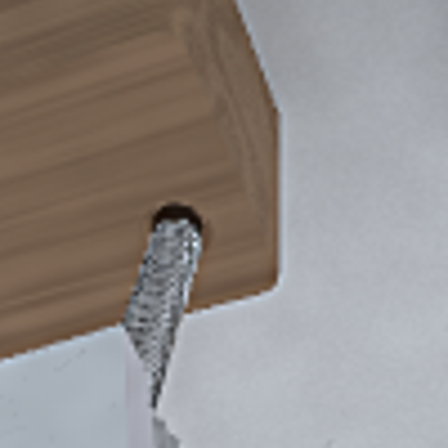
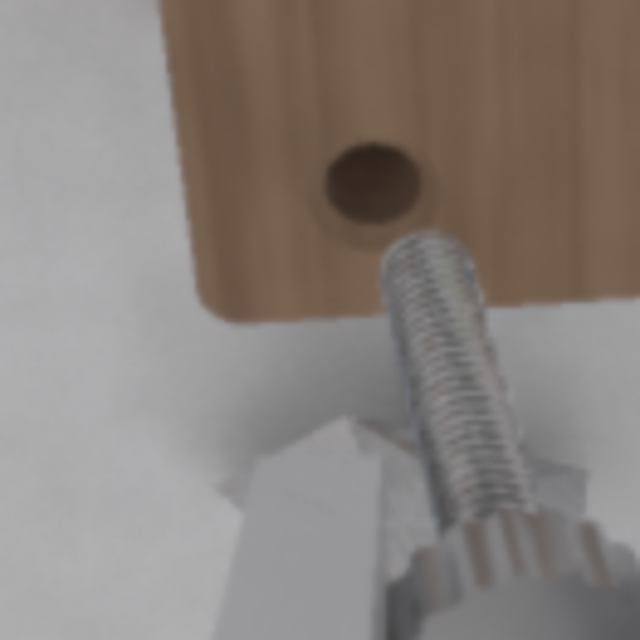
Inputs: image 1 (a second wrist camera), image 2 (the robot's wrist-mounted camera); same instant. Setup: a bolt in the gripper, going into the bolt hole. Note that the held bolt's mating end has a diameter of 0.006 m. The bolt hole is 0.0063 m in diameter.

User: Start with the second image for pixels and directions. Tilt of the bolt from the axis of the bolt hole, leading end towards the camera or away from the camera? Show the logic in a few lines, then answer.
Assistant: If it were straight, the bolt would be seen about 35° from end-on
It's seen about 31° from end-on
Its back end leans 35 - 31 = 4° towards the camera, so its leading end points away from the camera
Answer: Away
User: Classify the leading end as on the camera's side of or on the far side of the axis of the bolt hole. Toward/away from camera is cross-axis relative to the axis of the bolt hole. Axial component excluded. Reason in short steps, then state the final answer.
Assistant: The second image: leading end at (424, 269), bolt hole at (373, 194)
The first image: leading end at (177, 240), bolt hole at (175, 232)
Let g be the gap along the axis, d the offset away from the second image's camera, and s the offset to the right in the second image
s ≈ 2.9 mm
In the second image it looks 4.8 mm out along the axis: 0.55 g + 0.83 d - 0.01 s = 4.8
In the first image it looks 0.9 mm out along the axis: 0.59 g - 0.35 d - 0.73 s = 0.9
Solving: g = 6.1 mm, d = 1.7 mm
Answer: Far side
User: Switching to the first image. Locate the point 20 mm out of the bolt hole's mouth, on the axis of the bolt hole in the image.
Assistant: (164, 342)
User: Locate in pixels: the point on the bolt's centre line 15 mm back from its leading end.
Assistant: (152, 318)
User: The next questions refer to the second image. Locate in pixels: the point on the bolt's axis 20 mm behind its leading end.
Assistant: (469, 445)
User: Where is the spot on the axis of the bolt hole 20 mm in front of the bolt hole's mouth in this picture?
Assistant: (384, 387)
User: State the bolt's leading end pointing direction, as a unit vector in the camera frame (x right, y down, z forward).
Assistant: [-0.16, -0.57, 0.81]
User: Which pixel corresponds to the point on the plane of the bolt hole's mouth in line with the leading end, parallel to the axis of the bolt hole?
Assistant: (420, 214)
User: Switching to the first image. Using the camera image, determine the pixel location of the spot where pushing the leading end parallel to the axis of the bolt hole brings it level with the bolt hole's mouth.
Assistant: (180, 209)
